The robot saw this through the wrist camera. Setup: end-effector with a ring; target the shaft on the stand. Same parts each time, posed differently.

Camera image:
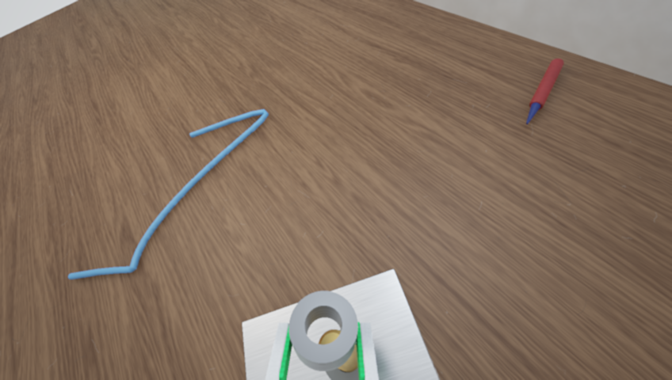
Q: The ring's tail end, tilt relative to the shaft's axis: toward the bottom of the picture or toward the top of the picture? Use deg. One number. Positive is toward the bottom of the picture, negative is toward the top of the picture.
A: -6.6
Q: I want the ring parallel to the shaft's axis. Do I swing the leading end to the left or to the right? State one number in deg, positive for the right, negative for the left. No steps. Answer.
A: 12.0
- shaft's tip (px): [332, 345]
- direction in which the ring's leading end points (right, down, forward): [0.00, 0.66, 0.75]

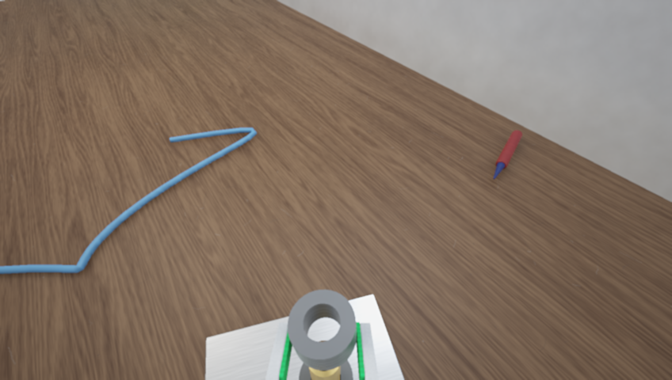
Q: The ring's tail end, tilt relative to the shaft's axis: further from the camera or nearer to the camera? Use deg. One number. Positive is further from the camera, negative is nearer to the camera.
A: 1.9
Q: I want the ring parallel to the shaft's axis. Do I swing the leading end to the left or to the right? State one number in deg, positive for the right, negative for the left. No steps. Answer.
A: -3.6
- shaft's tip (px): [323, 356]
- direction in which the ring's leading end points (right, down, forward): [0.07, 0.70, 0.71]

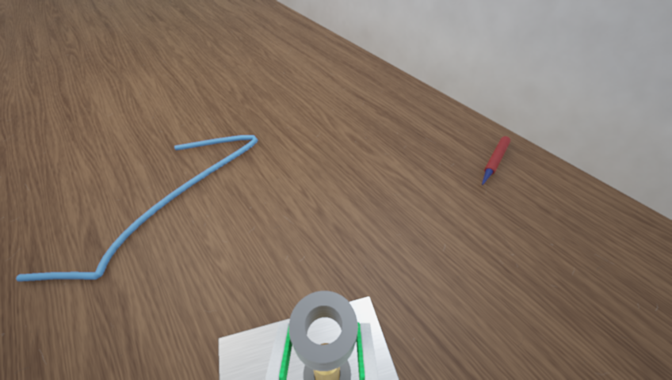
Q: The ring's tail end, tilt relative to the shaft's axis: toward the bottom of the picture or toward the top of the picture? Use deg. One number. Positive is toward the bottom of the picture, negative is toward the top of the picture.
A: 0.0
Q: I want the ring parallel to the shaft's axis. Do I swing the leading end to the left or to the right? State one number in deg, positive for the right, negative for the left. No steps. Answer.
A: 0.0
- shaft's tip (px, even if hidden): [325, 357]
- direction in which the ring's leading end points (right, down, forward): [0.00, 0.66, 0.75]

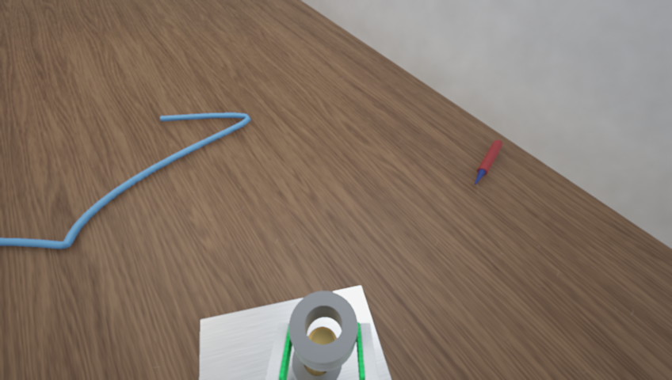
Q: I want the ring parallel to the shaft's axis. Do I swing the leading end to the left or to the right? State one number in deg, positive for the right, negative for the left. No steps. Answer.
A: -6.3
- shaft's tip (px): [322, 341]
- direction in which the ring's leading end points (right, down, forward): [0.00, 0.66, 0.75]

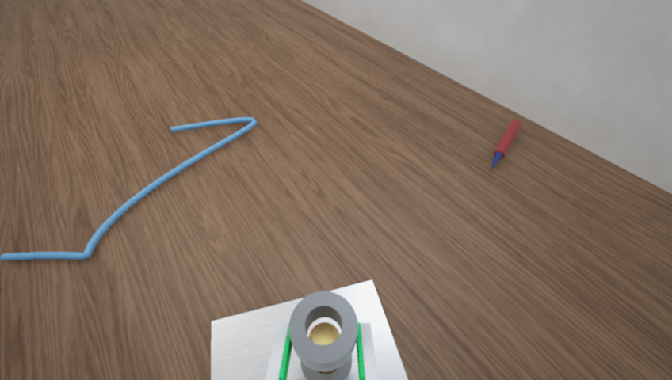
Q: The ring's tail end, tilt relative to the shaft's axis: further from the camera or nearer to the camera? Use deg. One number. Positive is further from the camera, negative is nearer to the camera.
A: -0.4
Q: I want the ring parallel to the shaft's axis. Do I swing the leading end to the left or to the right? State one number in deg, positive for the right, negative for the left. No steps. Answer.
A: 0.3
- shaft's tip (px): [324, 337]
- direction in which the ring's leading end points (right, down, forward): [-0.01, 0.66, 0.75]

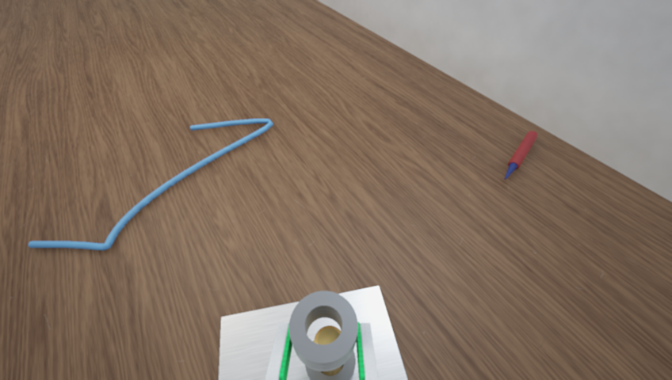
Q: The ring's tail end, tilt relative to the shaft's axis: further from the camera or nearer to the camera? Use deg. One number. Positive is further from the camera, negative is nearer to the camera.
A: 0.0
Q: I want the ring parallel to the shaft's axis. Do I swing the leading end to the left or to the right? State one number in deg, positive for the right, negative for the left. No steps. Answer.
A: 0.4
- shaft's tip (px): [329, 340]
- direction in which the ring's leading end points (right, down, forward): [-0.01, 0.66, 0.75]

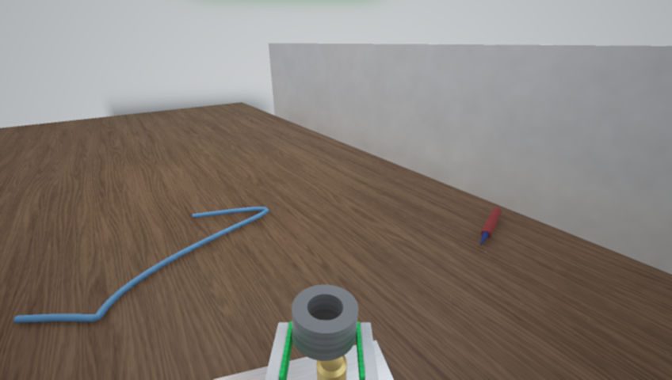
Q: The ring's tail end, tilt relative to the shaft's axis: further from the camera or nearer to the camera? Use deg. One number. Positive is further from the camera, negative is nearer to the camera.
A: 3.8
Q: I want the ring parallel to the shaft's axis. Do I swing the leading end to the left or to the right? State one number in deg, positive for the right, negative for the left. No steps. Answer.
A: 2.8
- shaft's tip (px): [331, 360]
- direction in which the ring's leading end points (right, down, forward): [-0.05, 0.93, 0.37]

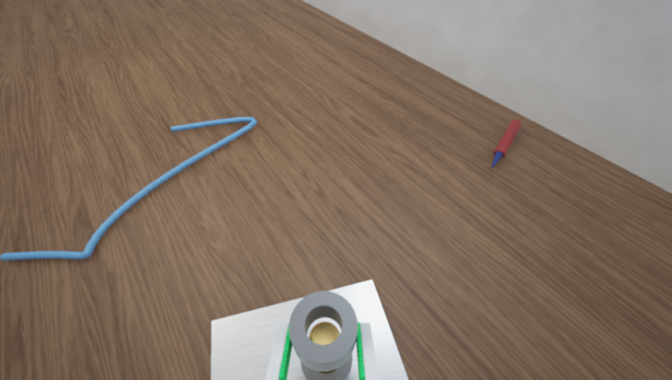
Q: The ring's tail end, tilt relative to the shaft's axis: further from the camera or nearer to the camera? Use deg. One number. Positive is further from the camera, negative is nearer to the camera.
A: 0.0
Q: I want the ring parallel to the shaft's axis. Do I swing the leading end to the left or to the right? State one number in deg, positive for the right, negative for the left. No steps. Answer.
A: 0.0
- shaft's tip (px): [324, 336]
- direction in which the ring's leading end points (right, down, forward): [0.00, 0.66, 0.75]
